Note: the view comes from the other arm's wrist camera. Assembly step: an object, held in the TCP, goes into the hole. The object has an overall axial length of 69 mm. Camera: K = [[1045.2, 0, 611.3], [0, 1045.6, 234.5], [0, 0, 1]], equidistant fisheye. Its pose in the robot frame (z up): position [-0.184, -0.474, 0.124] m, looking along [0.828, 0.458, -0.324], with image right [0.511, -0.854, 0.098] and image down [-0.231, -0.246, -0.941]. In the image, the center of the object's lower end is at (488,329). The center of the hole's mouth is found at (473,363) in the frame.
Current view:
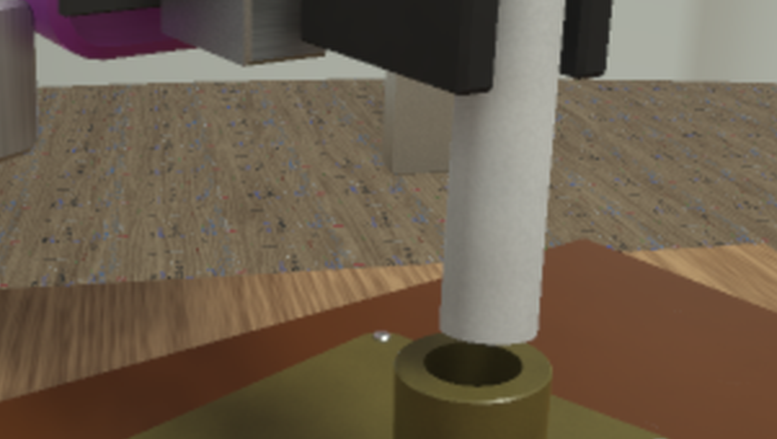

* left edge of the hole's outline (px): (423,360)
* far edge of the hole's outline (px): (474,342)

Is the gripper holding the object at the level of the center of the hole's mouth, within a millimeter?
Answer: no
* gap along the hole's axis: 8 mm
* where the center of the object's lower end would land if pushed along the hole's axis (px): (486,371)

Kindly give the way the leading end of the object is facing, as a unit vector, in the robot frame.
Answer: [-0.12, -0.08, -0.99]

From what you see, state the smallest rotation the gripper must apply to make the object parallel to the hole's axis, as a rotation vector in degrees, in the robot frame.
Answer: [4, -7, 0]

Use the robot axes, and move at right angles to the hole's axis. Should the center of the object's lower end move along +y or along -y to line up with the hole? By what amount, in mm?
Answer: 3 mm +y

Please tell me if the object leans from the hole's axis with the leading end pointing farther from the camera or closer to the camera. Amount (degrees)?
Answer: 8° closer

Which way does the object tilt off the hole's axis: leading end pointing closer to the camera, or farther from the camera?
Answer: closer

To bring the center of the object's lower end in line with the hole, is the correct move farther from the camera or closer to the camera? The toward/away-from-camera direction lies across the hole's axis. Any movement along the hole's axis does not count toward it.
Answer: farther
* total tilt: 8°
